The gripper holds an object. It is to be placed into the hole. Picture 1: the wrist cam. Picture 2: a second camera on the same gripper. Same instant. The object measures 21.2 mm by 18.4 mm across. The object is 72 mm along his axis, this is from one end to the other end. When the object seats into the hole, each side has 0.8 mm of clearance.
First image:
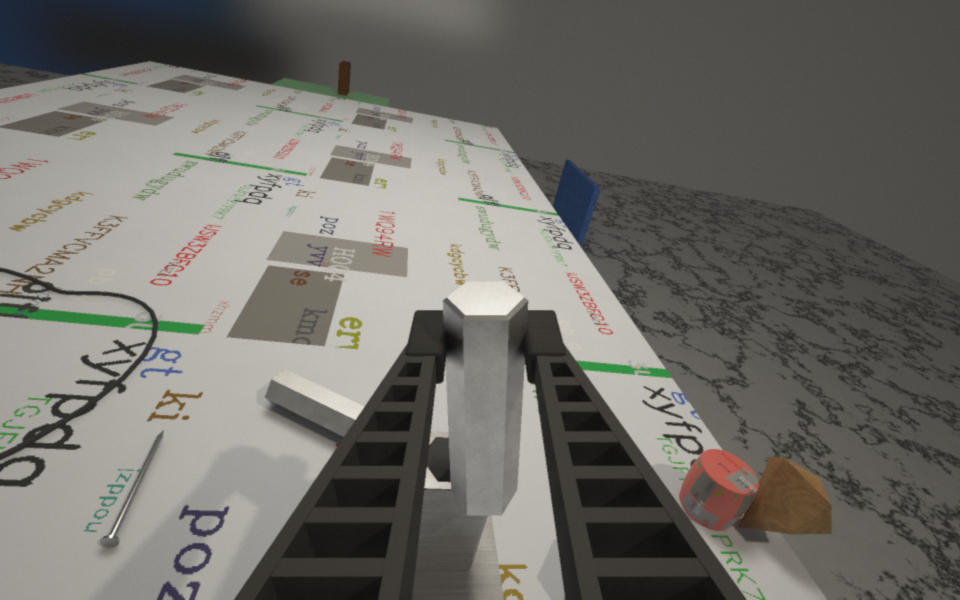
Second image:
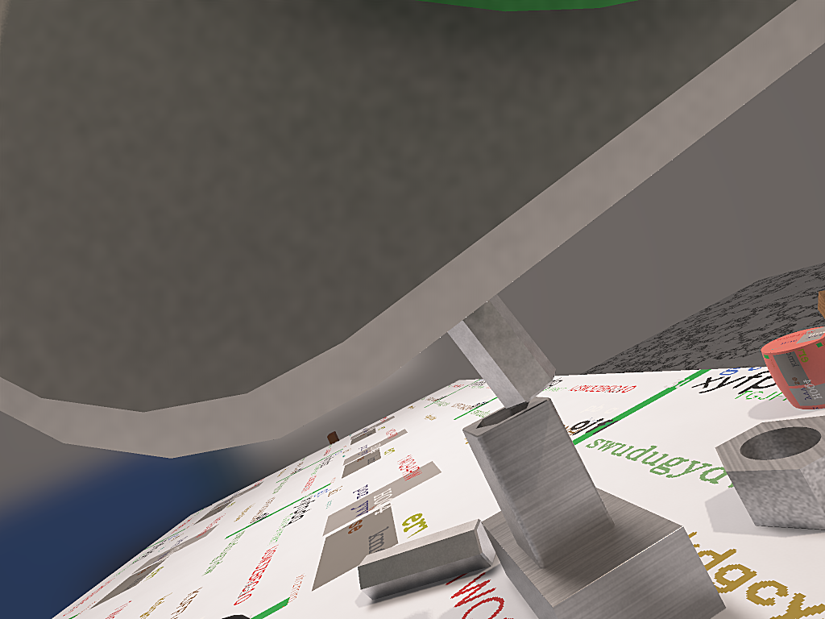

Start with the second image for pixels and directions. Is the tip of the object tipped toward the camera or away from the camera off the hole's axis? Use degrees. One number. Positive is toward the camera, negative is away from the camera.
-2

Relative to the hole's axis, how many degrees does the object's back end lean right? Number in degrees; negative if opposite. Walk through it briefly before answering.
Tip at (532, 391)
20 mm back along its center line: (495, 342)
If it were straight, that would be at (505, 336)
The difference has a component of 11.8 px left
At about 3.02 px/mm, that's 11.8 / 3.02 = 3.9 mm
Its back end leans asin(3.9 / 20) = 11° that way, so its tip points right
So: -11

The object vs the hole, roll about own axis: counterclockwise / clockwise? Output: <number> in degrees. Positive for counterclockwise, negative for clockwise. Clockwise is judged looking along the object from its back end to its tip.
-7

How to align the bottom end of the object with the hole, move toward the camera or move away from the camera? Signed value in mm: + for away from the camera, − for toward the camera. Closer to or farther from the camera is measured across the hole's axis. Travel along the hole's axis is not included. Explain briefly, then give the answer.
The second image: tip at (532, 391), hole at (503, 414)
The first image: tip at (484, 491), hole at (452, 458)
Let g be the gap along the axis, d the offset away from the second image's camera, and s the offset to the right in the second image
s ≈ 12.7 mm
In the second image it looks 2.6 mm out along the axis: 0.98 g + 0.18 d - 0.01 s = 2.6
In the first image it looks -7.3 mm out along the axis: 0.68 g + 0.74 d - 0.01 s = -7.3
Solving: g = 5.5 mm, d = -14.7 mm
So: 14.7

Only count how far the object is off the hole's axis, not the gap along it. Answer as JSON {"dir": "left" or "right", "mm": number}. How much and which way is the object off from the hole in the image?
{"dir": "right", "mm": 12.7}

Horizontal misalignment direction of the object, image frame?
right
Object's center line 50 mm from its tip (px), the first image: (485, 368)
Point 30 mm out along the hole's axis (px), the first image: (468, 395)
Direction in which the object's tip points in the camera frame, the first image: [0.00, 0.87, 0.50]
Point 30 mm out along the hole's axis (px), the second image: (466, 339)
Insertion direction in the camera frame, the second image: [0.44, 0.89, -0.10]
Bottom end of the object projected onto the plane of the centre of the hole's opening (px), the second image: (540, 406)
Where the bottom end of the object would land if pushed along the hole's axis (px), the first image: (480, 502)

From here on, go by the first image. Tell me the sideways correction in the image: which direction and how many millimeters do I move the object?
Left, 13.2 mm

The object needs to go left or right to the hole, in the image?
Left
